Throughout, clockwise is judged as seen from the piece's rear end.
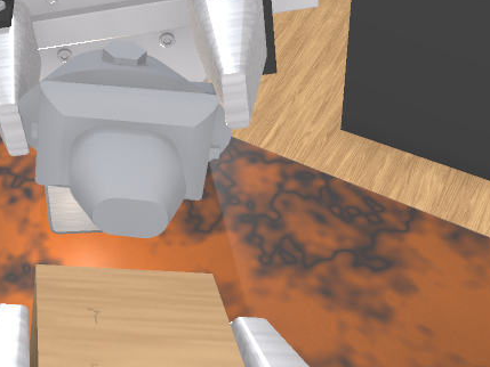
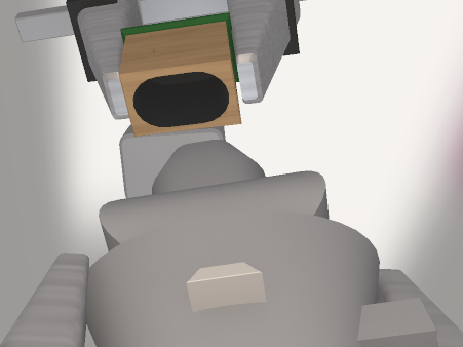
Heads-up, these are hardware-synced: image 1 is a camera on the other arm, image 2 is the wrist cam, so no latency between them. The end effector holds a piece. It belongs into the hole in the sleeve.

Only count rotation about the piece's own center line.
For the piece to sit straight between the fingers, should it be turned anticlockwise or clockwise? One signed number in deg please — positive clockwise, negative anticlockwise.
14

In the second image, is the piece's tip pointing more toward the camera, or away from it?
Away
